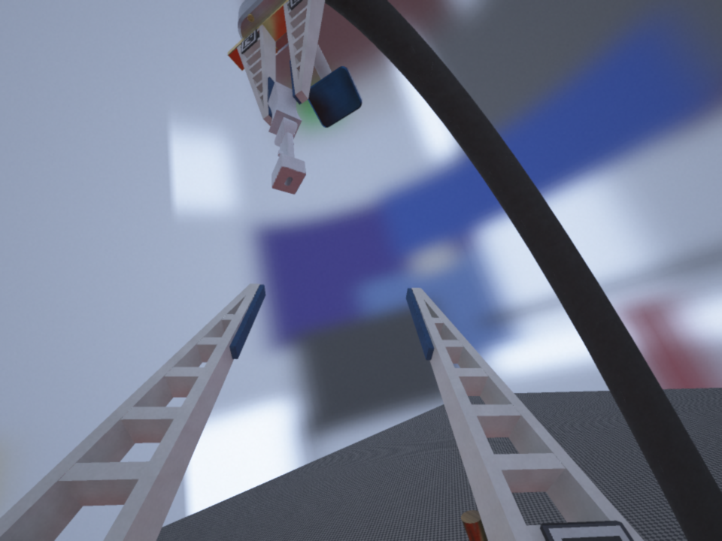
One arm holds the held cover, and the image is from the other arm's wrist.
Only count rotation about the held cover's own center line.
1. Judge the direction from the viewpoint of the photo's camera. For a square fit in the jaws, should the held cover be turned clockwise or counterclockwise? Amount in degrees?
28.2 deg clockwise
